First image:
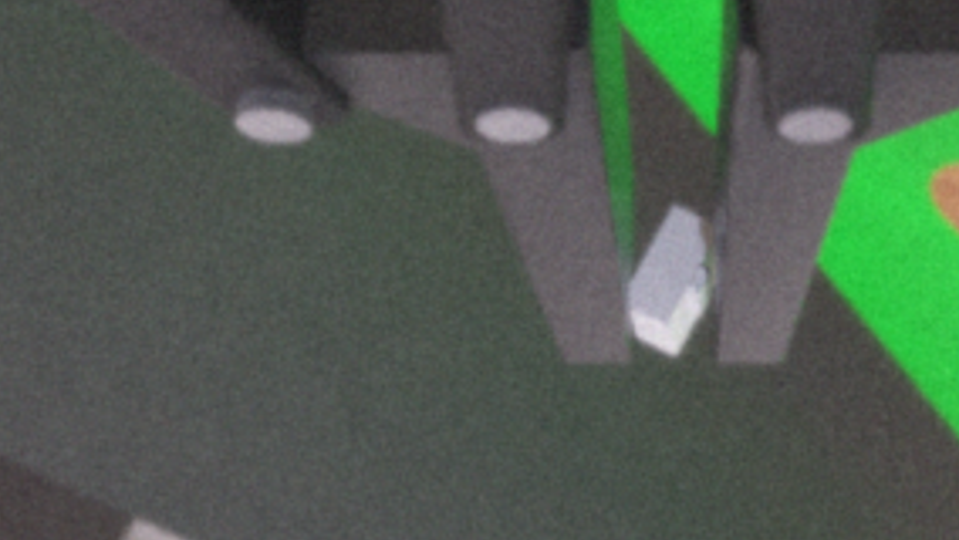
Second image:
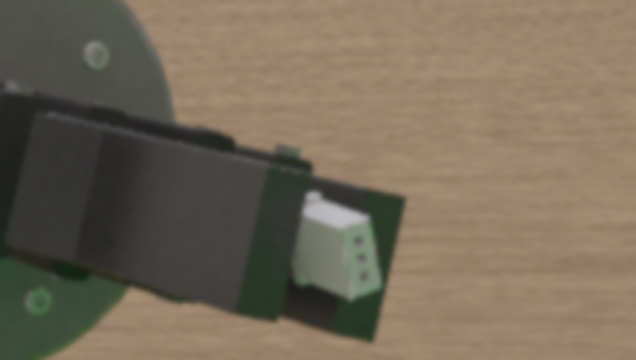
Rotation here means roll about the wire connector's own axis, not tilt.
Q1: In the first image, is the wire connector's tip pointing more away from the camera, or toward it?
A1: away

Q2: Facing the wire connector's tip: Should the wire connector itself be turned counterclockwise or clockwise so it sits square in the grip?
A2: clockwise

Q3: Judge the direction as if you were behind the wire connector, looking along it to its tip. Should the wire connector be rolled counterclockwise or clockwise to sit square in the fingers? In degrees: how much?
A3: counterclockwise, 28°

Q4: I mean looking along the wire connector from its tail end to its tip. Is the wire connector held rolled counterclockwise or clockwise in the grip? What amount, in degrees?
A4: clockwise, 28°

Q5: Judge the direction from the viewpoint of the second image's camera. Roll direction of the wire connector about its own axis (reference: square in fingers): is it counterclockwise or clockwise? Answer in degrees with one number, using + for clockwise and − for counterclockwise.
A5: -28
